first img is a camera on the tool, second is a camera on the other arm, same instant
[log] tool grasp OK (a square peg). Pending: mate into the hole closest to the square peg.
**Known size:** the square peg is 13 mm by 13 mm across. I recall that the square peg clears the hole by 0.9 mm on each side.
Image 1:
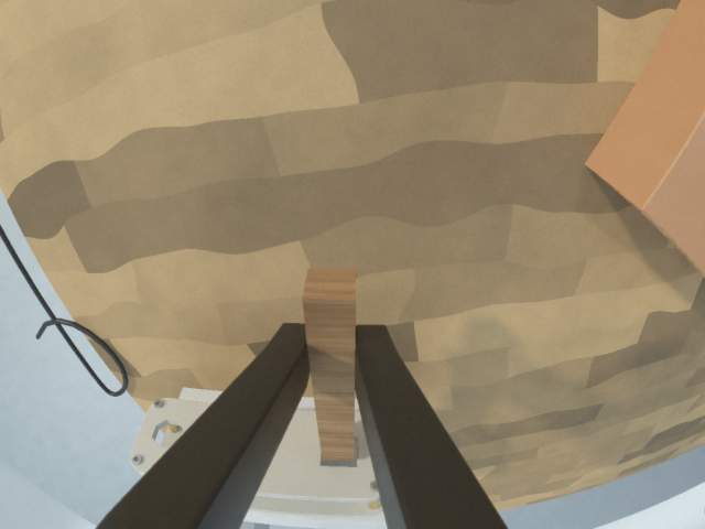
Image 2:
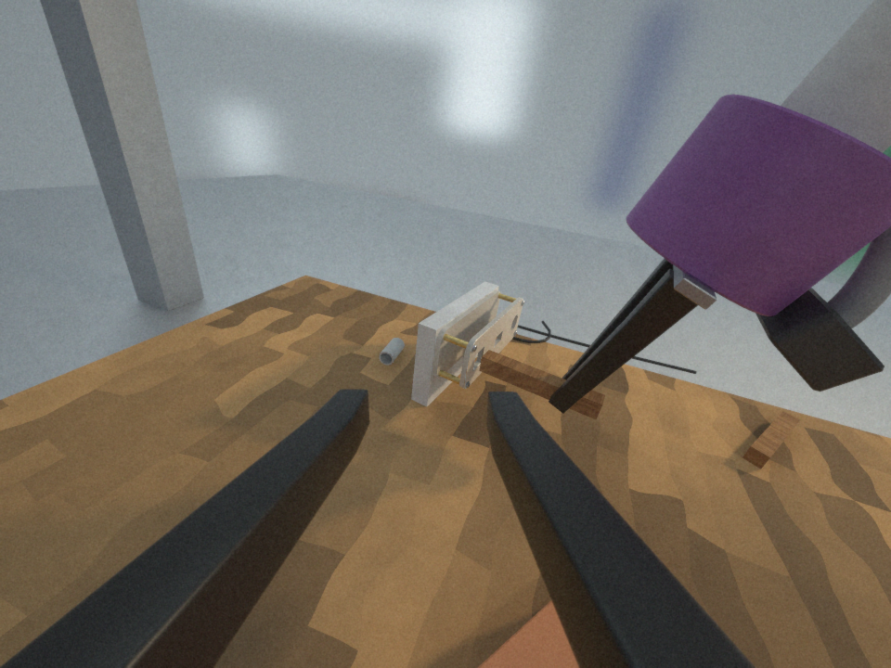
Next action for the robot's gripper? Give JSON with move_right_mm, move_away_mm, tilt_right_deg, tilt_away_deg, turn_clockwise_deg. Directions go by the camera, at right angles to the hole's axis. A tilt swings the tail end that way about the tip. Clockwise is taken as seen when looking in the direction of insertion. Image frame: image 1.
{"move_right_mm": 0.4, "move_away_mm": 0.6, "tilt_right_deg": 0, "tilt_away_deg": 0, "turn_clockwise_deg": 0}
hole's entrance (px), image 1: (339, 450)
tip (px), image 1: (338, 447)
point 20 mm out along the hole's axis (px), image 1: (338, 427)
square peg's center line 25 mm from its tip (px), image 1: (336, 417)
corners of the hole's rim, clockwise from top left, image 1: (323, 435), (357, 436), (356, 465), (321, 464)
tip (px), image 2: (484, 360)
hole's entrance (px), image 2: (478, 359)
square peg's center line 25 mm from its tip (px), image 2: (514, 372)
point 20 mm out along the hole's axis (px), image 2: (502, 368)
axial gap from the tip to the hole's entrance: 0.004 m
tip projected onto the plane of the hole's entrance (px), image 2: (479, 358)
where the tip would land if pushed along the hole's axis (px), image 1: (338, 451)
